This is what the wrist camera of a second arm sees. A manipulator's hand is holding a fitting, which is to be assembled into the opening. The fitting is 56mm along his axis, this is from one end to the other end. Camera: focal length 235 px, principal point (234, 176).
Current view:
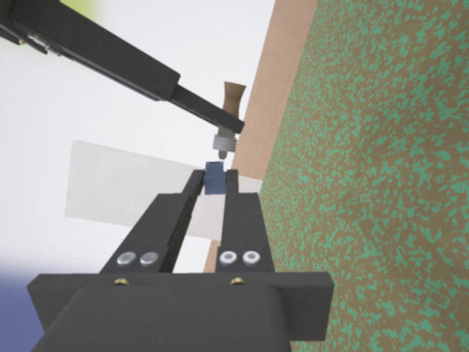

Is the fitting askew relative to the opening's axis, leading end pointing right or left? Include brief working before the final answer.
Leading end at (221, 159)
50 mm back along its center line: (233, 92)
If it were straight, that would be at (219, 91)
The difference has a component of 14.0 px right
At about 1.4 px/mm, that's 14.0 / 1.4 = 10.0 mm
Its rear end leans asin(10.0 / 50) = 12° that way, so its leading end points left
So: left

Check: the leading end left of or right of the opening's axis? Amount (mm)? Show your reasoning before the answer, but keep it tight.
Leading end at (221, 159), opening at (214, 162)
Gap along the axis ≈ 2.5 mm
Pushed straight in, it lands at (221, 162)
Its miss has a component of 7.1 px right
Scale that way ≈ 1.28 px/mm
Offset = 7.1 / 1.28 = 5.5 mm
So: right, 5.5 mm

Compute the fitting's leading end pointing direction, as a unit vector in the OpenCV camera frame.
[-0.19, 0.93, 0.31]

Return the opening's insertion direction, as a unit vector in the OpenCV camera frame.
[0.01, 0.95, 0.30]

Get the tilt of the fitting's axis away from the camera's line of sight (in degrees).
75°
